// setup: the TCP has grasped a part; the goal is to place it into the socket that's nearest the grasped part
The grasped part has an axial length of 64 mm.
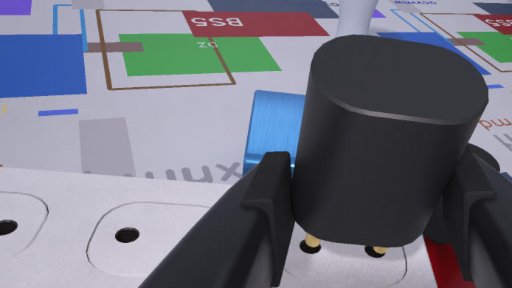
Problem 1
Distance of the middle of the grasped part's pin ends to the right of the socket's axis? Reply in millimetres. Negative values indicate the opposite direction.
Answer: 0.8

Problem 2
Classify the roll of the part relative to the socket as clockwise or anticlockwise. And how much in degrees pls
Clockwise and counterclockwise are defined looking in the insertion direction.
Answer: clockwise, 2°

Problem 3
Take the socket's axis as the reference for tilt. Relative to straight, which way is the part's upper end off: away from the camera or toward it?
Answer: Its upper end is off toward the camera.

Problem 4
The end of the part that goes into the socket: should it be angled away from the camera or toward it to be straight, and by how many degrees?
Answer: Toward the camera, 17°

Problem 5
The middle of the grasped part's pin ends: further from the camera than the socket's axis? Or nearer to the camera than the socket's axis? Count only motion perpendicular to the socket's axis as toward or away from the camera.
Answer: nearer

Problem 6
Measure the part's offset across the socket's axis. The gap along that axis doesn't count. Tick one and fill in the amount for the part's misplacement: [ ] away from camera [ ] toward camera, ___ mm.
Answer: Toward camera, 4.0 mm

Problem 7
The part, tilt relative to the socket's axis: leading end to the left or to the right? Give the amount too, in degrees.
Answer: left, 3°

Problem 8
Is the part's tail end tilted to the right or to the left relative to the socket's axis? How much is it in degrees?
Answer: right, 3°

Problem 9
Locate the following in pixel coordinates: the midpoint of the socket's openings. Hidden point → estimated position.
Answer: (342, 248)

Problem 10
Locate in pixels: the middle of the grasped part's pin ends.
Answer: (346, 244)

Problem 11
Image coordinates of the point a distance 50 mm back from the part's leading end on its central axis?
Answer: (385, 124)

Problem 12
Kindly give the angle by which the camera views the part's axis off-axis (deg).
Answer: 32°

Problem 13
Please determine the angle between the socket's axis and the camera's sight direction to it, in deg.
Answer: 48°

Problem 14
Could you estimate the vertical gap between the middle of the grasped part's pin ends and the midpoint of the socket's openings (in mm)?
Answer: 5.3 mm

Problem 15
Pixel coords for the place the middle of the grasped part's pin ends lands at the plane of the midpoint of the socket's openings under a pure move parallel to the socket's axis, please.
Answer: (343, 258)
